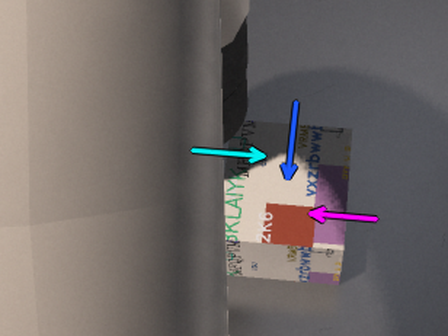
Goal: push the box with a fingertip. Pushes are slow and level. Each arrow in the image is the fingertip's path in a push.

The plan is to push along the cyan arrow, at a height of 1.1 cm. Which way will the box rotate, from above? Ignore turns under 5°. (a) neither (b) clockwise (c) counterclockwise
b
